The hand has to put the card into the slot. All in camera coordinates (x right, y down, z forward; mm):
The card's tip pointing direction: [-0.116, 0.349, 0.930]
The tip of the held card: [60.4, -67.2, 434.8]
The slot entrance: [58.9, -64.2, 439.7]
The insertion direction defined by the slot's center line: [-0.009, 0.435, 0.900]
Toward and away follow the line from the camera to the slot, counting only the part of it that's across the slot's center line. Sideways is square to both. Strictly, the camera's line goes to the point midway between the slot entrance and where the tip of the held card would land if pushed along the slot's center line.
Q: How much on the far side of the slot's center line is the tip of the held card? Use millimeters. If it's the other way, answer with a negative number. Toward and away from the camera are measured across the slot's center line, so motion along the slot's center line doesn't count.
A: 0.9
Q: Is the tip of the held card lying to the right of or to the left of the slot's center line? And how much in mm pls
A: 1.3 mm right
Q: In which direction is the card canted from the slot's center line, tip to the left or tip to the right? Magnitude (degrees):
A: 7° left
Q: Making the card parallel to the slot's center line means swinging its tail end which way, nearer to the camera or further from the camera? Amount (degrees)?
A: 4° further
